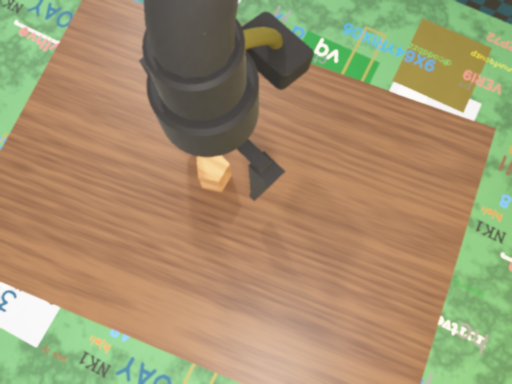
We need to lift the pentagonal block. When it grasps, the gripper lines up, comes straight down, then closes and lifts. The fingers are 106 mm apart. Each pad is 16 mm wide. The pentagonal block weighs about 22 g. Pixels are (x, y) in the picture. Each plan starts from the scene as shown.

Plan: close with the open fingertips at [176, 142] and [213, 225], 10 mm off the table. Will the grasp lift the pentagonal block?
No

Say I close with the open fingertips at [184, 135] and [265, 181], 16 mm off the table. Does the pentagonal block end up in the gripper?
No

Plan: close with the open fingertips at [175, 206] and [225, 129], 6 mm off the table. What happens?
It slips out as the fingers close.
